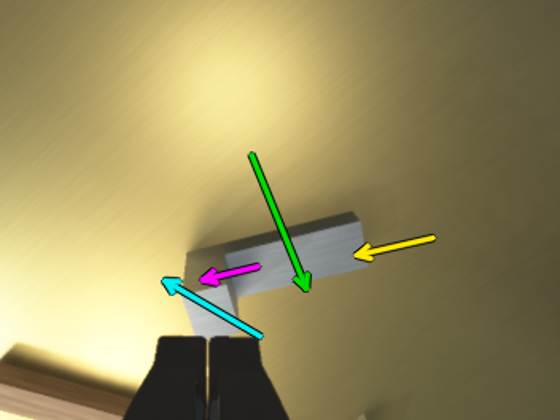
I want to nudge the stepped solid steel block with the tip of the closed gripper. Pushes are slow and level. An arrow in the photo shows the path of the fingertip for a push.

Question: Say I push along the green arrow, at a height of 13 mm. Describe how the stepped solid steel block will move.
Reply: It slides, and turns clockwise by about 50° (seen from above).
